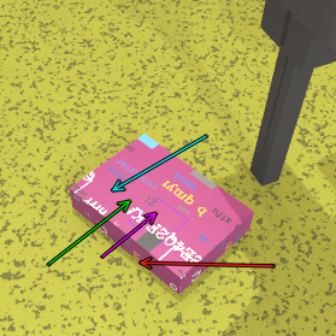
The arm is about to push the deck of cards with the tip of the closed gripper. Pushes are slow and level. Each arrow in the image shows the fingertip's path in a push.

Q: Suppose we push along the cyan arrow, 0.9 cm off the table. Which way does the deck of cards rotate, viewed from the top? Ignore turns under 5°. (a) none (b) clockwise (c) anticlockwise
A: c

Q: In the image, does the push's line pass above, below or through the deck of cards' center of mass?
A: Above it

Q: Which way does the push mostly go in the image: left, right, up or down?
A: left

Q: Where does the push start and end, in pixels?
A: From (206, 136) to (113, 189)
